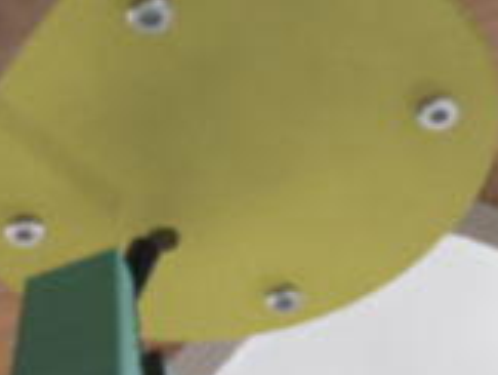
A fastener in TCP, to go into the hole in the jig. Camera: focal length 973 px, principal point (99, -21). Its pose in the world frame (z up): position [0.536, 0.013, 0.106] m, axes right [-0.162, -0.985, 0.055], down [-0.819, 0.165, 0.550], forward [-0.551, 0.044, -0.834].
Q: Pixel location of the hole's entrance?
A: (162, 240)
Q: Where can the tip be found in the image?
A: (145, 248)
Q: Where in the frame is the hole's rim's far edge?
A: (163, 252)
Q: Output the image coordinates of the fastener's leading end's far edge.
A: (146, 262)
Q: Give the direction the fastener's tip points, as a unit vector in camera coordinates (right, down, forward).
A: [0.35, -0.38, 0.85]
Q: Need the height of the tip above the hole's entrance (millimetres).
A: 2.5
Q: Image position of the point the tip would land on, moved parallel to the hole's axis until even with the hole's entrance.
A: (143, 232)
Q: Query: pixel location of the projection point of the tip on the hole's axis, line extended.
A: (164, 256)
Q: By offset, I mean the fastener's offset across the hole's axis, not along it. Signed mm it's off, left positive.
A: 2.2 mm
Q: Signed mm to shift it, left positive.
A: -2.2 mm
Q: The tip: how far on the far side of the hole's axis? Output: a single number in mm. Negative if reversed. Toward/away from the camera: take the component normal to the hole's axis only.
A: -1.8
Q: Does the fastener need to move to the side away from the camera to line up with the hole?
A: Yes
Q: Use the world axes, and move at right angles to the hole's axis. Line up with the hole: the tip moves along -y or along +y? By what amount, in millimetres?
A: 2.1 mm -y
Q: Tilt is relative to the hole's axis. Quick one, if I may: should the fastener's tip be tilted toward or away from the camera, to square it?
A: Toward
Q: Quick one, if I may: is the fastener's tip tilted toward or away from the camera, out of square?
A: Away
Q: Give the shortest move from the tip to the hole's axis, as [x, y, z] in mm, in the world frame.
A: [-1.9, -2.1, 0.0]
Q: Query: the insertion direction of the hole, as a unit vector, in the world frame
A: [0.00, 0.00, -1.00]
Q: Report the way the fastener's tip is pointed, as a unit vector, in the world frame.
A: [-0.22, -0.37, -0.90]
